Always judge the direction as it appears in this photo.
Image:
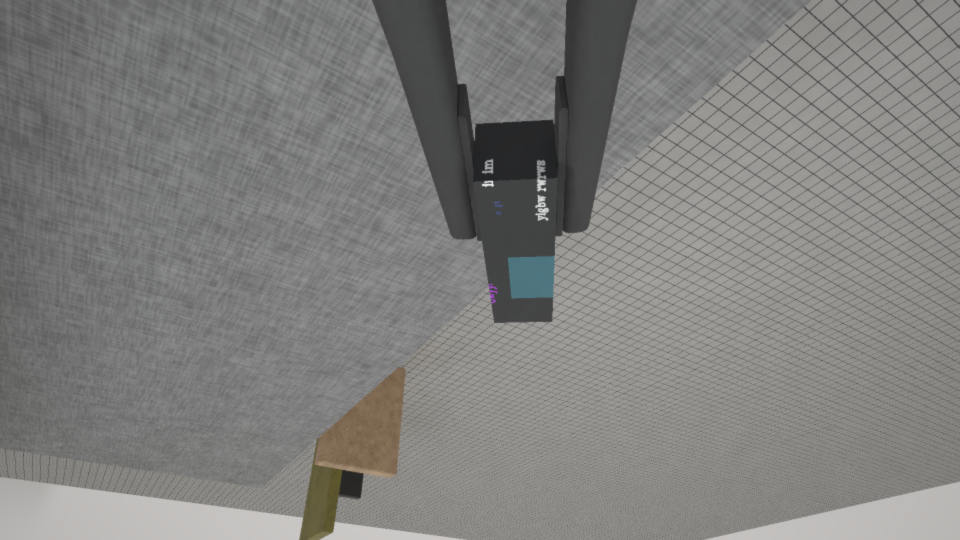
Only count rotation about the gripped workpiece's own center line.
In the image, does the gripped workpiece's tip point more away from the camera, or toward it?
away

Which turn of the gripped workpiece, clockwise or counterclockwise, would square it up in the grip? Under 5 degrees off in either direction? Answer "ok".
ok
